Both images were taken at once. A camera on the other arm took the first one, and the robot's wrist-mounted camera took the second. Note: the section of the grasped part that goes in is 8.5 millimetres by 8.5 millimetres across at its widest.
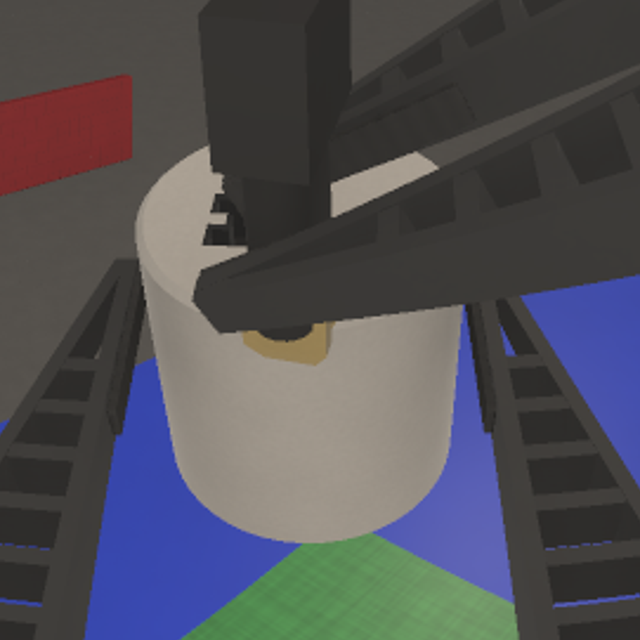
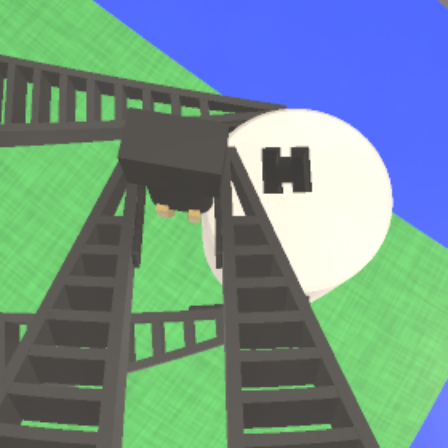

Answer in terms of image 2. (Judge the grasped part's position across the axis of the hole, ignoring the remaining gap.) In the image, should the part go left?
No
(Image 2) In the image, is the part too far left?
Yes
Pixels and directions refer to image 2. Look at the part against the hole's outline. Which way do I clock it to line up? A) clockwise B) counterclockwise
B
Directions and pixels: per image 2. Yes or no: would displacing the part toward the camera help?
No
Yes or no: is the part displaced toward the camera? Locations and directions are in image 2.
Yes
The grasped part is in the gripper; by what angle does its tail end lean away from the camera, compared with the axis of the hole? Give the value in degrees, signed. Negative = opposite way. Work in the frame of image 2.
0.0
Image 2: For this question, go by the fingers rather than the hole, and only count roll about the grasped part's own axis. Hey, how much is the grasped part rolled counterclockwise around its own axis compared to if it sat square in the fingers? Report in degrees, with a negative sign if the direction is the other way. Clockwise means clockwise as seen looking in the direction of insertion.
-9.9
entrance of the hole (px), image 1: (250, 220)
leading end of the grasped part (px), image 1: (296, 344)
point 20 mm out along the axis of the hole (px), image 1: (240, 80)
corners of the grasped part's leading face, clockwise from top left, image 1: (278, 323), (327, 330), (315, 365), (264, 357)
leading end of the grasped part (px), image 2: (183, 204)
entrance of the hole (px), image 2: (286, 169)
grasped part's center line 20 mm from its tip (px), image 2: (179, 178)
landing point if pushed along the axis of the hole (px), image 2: (183, 205)
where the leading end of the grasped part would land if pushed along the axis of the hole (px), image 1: (297, 350)
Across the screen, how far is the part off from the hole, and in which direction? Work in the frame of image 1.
4 mm to the right
